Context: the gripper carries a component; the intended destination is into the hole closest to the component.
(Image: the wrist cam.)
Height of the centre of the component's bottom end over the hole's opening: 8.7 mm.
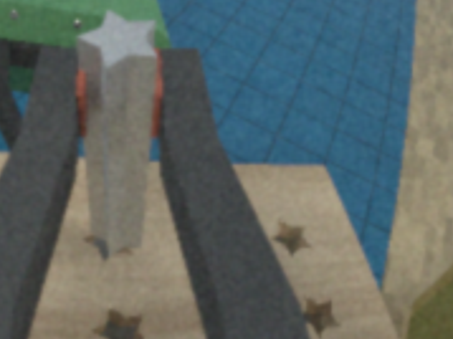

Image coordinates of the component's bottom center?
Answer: (118, 233)
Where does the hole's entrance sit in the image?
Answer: (109, 239)
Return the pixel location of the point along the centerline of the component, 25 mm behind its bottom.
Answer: (118, 197)
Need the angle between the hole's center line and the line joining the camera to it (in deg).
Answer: 36
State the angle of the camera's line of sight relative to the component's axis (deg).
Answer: 26
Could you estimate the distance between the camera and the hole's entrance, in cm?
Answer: 20.4 cm
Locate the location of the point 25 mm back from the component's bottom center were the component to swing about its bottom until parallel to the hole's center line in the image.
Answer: (135, 188)
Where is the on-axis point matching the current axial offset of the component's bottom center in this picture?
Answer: (114, 226)
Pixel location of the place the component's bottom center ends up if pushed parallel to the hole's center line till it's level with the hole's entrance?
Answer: (113, 247)
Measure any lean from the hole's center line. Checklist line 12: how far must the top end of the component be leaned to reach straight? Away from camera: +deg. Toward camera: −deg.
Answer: 11°
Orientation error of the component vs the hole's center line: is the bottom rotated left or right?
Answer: right
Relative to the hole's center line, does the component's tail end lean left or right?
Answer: left
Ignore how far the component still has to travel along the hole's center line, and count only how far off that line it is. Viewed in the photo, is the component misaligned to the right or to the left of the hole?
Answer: Right
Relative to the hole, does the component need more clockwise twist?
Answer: No.
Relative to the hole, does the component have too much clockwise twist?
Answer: Yes.
